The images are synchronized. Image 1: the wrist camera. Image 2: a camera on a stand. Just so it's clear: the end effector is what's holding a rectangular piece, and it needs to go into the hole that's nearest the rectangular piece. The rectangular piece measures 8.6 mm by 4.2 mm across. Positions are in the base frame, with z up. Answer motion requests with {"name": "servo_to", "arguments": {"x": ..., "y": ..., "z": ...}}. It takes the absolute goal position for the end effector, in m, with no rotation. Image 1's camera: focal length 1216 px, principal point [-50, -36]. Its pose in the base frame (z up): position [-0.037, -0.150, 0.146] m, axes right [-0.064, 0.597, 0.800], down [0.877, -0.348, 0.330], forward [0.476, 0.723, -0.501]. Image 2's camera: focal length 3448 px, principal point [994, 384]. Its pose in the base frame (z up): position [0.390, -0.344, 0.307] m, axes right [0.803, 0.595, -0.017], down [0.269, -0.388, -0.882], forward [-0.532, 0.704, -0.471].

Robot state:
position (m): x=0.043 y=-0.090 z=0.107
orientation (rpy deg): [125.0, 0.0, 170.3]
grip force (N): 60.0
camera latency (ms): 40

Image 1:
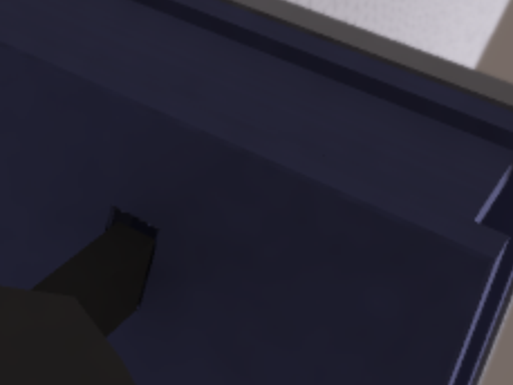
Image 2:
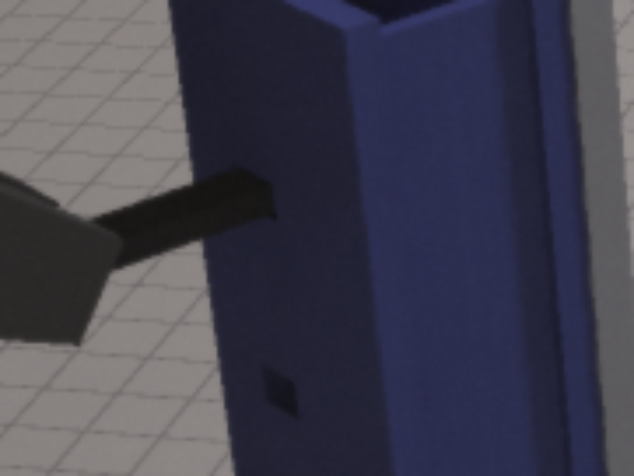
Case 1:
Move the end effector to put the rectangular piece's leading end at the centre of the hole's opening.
{"name": "servo_to", "arguments": {"x": 0.043, "y": -0.090, "z": 0.107}}
